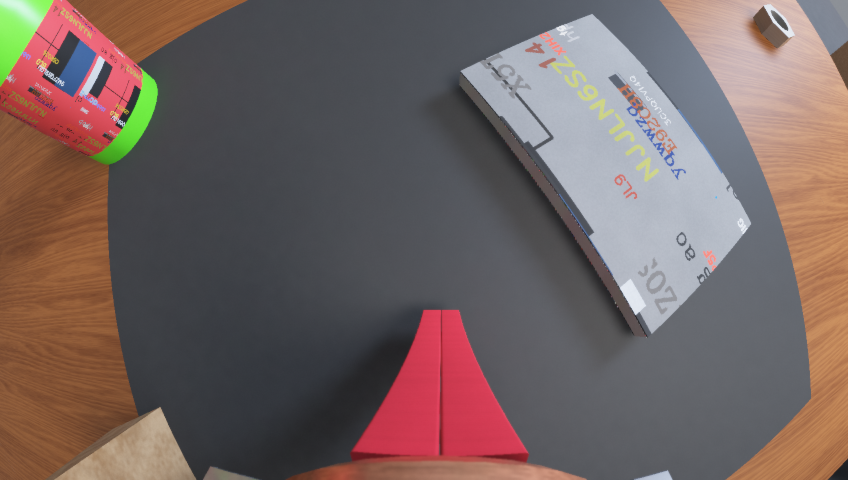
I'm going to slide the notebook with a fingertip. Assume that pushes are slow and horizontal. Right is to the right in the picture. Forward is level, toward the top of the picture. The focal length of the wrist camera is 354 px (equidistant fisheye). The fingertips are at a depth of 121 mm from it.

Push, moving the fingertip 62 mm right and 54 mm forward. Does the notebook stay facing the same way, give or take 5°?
Yes

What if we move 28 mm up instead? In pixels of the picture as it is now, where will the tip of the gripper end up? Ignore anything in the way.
(441, 323)

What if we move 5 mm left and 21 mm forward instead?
(427, 261)

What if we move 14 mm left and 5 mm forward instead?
(401, 305)
